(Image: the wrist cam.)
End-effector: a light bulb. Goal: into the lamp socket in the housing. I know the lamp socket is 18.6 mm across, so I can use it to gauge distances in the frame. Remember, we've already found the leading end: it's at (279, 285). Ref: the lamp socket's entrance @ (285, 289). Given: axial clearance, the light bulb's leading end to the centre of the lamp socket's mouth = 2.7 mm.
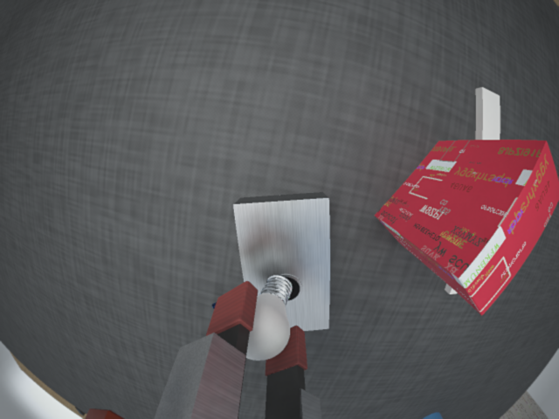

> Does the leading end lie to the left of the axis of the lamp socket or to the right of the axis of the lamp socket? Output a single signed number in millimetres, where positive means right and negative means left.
-3.9

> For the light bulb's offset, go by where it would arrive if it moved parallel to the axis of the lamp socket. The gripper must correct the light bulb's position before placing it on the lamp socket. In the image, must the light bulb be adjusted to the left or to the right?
To the right

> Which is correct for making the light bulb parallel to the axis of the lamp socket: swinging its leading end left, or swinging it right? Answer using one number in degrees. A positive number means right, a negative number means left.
-16

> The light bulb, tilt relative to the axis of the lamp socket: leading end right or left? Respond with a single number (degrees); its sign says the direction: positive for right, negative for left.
16

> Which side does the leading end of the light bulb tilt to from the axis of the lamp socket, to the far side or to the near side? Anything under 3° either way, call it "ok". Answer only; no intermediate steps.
Near side

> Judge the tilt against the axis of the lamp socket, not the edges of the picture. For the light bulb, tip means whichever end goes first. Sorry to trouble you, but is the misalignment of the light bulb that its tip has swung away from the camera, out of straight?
No

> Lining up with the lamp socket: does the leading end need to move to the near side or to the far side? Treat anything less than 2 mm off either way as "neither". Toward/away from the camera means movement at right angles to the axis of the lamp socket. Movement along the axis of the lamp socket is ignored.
Far side

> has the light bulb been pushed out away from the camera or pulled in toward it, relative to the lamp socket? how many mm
pulled in toward the camera, 4.9 mm

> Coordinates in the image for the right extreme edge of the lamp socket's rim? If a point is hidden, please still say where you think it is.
(300, 289)

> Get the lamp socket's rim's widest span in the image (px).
29

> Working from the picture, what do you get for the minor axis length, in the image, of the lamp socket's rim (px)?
24

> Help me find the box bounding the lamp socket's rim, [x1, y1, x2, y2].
[271, 277, 300, 301]

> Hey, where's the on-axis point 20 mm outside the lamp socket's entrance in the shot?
(285, 307)

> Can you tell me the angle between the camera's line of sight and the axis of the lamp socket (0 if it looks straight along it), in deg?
32

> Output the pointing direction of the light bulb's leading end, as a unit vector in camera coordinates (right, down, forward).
[0.28, -0.39, 0.87]

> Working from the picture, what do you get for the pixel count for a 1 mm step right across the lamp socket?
1.6

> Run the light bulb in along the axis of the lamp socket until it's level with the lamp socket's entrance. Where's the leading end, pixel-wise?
(279, 282)
